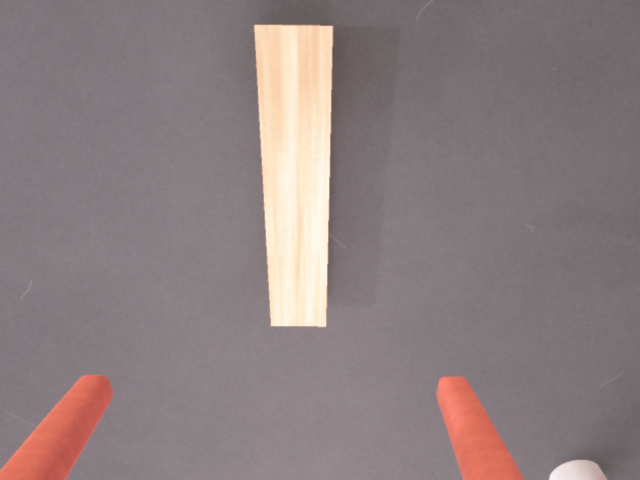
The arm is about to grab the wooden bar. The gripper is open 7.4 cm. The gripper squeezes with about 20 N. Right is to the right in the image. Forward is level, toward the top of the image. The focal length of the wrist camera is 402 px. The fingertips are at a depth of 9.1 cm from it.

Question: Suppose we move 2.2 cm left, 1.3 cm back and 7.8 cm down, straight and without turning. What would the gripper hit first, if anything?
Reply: Nothing
